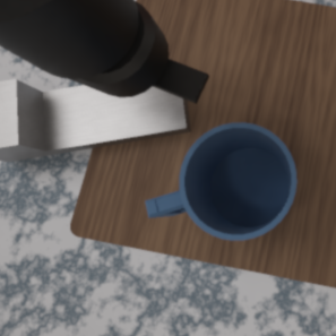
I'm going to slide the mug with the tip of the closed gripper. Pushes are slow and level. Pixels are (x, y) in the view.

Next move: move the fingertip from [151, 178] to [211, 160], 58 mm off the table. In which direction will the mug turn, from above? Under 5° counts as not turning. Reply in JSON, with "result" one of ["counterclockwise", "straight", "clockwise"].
{"result": "clockwise"}
